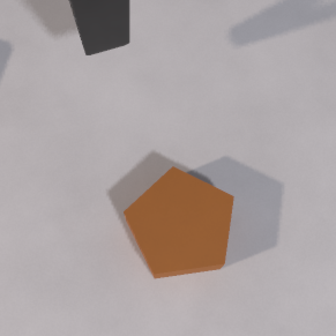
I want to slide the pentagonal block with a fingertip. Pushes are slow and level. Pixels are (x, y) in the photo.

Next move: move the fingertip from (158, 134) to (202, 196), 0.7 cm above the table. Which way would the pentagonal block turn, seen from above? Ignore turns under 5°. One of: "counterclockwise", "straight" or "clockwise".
clockwise
